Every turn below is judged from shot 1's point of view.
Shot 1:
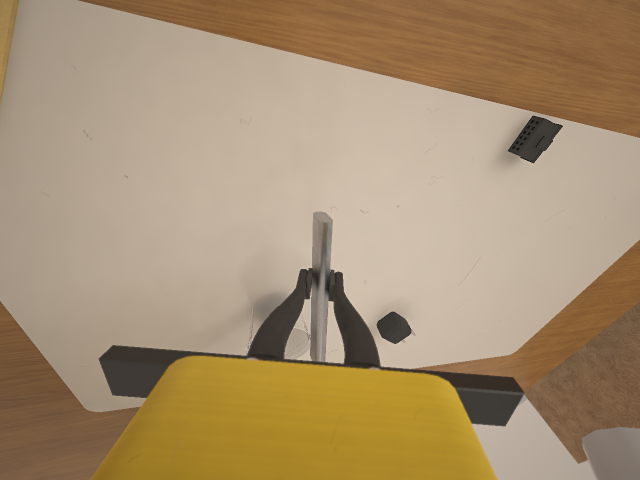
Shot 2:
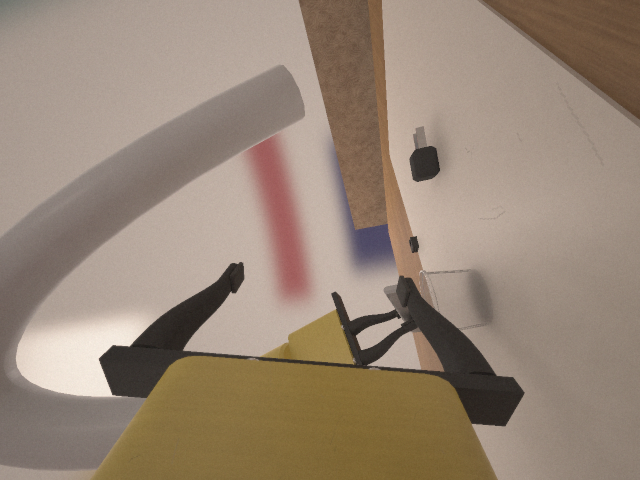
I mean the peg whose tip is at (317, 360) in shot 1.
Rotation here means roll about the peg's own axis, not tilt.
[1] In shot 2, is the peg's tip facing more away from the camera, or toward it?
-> Toward
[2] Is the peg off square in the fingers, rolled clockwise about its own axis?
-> No
